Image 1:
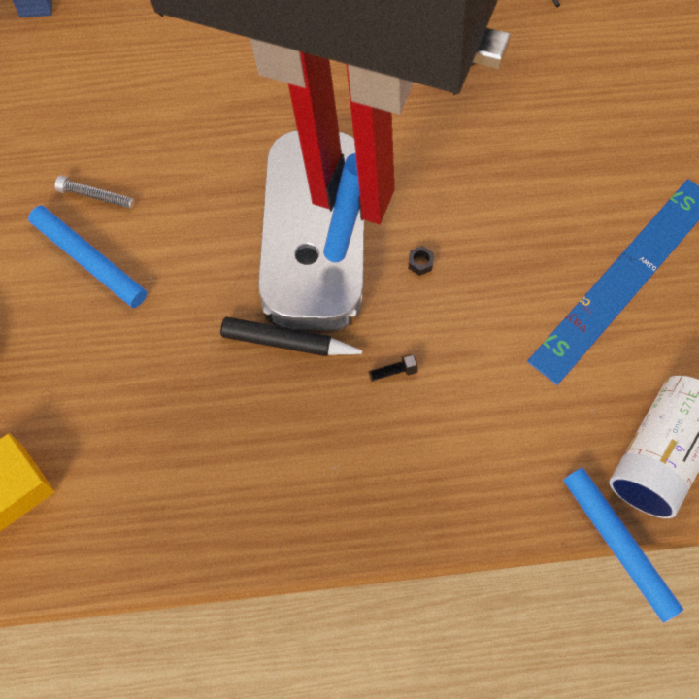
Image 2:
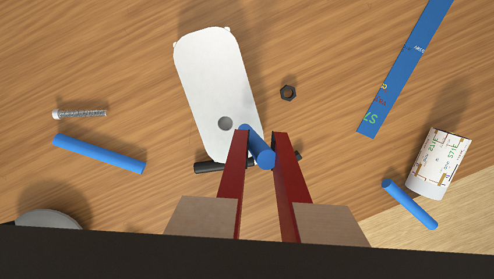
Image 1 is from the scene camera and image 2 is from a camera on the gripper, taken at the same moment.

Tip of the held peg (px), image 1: [334, 252]
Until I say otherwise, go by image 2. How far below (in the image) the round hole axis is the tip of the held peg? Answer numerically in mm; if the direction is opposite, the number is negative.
3
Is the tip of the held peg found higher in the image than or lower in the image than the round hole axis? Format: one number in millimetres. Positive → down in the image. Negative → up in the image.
3
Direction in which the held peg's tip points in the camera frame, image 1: [-0.14, 0.38, 0.91]
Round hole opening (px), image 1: [306, 253]
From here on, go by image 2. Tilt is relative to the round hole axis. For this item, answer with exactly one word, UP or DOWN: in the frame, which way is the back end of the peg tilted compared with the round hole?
UP
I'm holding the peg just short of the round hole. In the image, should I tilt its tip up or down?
Up
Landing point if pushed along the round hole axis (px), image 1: [334, 266]
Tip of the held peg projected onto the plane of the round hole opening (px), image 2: [244, 126]
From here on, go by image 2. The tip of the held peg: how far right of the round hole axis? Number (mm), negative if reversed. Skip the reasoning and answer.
16
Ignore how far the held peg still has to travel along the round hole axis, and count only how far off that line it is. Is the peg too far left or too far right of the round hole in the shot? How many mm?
Right, 16 mm
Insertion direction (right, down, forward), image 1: [-0.02, 0.38, 0.93]
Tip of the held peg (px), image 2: [244, 130]
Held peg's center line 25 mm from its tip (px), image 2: [250, 137]
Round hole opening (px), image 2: [225, 123]
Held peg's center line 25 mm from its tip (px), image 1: [341, 227]
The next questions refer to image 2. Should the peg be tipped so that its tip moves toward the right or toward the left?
Its tip should move toward the right.
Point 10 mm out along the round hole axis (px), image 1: [306, 244]
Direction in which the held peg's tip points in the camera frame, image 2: [-0.18, -0.24, 0.95]
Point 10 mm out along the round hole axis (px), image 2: [225, 126]
